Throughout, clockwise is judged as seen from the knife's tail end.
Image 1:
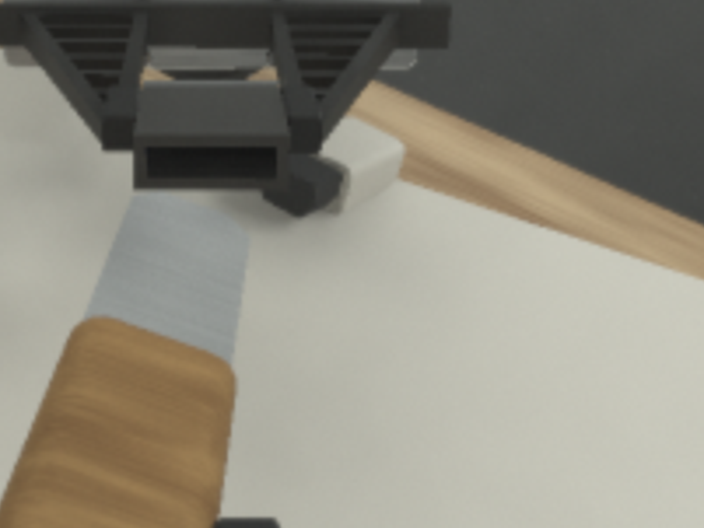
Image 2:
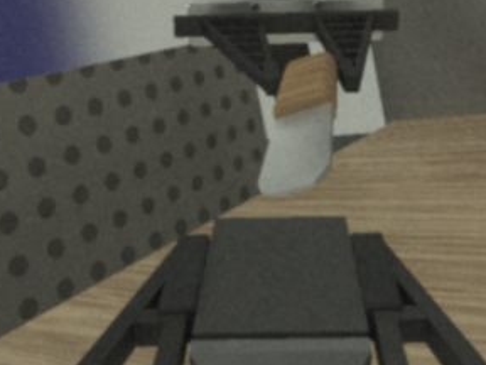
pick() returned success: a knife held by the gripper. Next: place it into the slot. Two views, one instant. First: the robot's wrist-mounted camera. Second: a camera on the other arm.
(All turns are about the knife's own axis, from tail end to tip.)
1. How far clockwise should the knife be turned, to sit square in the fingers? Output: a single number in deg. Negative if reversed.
-18
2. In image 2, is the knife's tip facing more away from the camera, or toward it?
Toward
